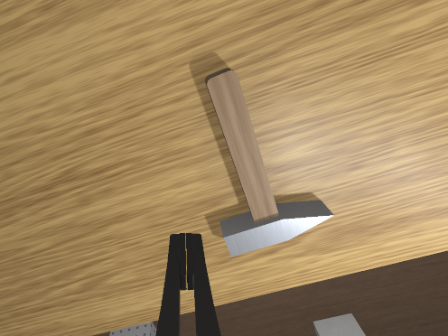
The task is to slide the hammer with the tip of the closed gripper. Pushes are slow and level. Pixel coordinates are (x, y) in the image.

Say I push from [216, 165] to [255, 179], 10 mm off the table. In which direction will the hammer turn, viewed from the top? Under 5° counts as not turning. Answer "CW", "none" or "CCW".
CW
